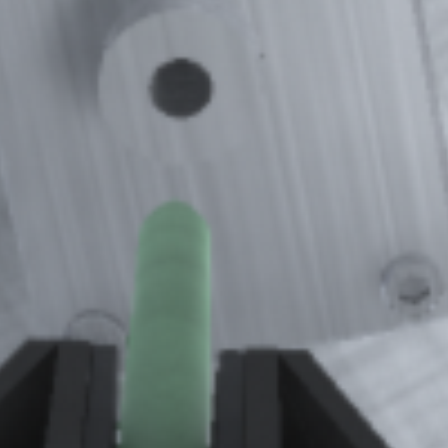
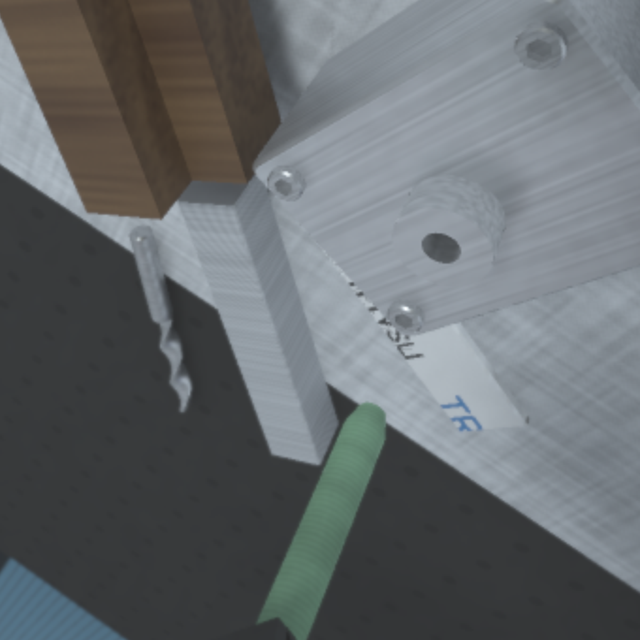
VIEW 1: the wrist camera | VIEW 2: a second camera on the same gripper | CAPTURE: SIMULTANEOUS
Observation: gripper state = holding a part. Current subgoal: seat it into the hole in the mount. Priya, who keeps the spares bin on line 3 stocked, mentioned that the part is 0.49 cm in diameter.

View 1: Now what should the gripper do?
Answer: It's lined up and straight, so slide it straight in.
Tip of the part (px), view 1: (175, 220)
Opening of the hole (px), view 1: (180, 88)
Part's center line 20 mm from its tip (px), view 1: (168, 345)
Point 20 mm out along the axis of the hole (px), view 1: (176, 170)
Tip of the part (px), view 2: (372, 411)
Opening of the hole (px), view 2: (441, 248)
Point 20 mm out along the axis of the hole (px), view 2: (398, 350)
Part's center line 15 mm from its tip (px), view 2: (327, 519)
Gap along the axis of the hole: 30 mm
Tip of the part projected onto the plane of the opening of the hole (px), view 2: (440, 247)
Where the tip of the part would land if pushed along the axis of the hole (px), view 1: (181, 88)
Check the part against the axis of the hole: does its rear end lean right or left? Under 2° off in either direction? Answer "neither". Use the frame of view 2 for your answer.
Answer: neither
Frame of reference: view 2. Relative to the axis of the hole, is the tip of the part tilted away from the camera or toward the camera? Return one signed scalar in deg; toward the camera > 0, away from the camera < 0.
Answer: 0
